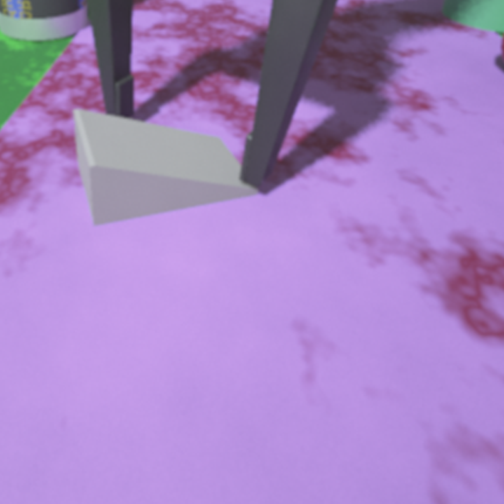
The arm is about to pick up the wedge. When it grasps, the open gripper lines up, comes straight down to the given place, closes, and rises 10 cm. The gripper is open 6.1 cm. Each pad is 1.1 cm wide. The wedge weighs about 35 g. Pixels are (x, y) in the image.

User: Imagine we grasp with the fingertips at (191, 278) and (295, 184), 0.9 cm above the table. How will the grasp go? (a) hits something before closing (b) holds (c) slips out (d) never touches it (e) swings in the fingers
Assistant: d
